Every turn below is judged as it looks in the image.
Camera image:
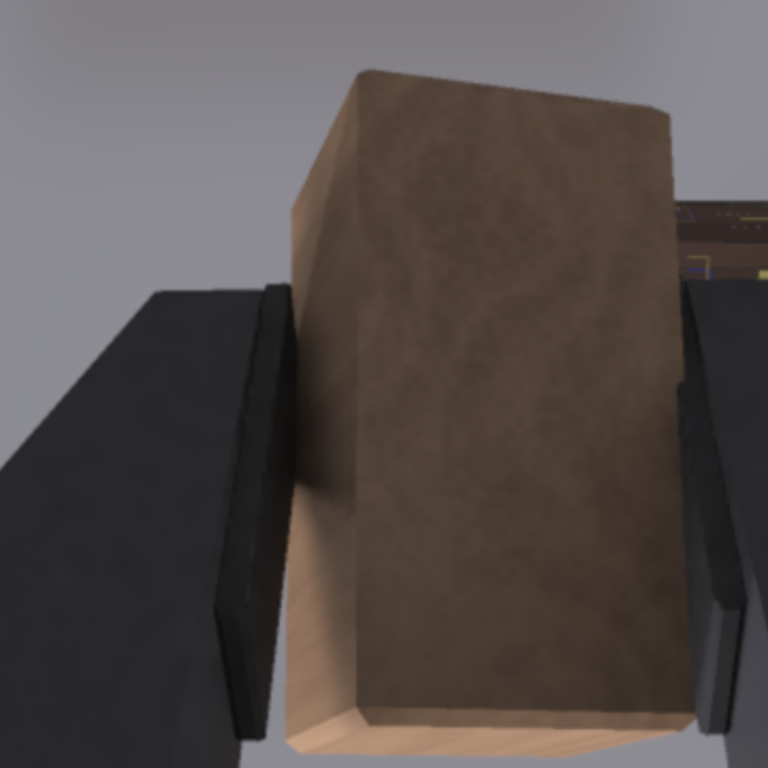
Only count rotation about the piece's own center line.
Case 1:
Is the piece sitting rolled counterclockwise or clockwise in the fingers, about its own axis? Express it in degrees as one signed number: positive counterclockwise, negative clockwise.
-17.8
